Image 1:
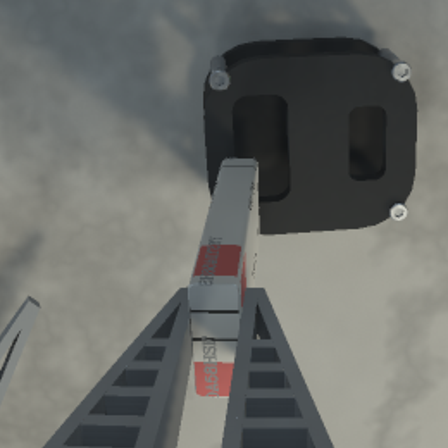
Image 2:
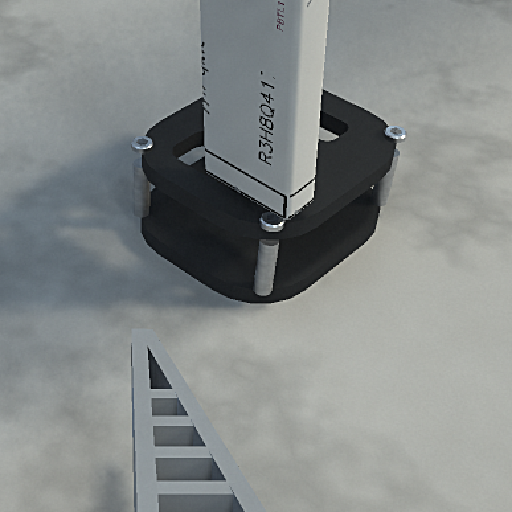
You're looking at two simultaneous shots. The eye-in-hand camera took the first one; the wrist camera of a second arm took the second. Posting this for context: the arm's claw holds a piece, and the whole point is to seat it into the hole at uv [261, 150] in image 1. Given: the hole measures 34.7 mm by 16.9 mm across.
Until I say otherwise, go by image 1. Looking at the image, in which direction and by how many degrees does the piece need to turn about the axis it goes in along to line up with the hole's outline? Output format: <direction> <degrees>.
counterclockwise 2
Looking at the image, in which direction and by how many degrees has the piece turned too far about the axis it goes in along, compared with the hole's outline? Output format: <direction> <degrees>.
clockwise 2
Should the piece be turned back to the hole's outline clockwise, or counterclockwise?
counterclockwise
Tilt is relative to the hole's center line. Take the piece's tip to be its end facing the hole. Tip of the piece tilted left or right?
Right
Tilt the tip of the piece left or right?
Left
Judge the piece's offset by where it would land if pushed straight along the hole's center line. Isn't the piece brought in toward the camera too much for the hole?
No
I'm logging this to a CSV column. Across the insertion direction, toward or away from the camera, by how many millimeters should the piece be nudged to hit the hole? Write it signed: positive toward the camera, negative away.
13
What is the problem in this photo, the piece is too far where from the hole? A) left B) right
A
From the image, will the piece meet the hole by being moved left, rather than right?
No
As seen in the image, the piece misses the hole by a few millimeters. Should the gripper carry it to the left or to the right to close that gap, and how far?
To the right, 9 mm
